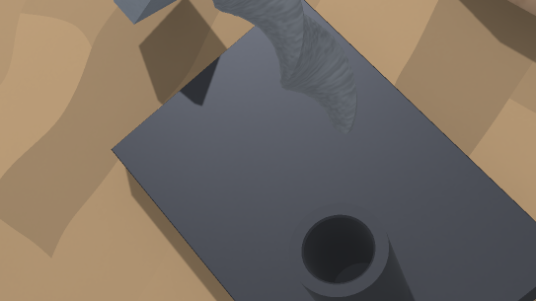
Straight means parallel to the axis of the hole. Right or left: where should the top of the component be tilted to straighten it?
right
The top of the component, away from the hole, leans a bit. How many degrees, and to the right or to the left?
7° to the left
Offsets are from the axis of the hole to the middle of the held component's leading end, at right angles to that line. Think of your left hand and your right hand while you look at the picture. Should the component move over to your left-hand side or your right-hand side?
It should move over to the left-hand side.
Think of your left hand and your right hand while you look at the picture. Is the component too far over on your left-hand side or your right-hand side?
It's too far over on the right-hand side.
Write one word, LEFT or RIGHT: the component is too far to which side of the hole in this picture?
RIGHT
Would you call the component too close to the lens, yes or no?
No
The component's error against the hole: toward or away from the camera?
Away
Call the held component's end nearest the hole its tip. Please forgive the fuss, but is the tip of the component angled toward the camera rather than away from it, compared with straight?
Yes
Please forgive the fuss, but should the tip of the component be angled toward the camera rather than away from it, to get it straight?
No
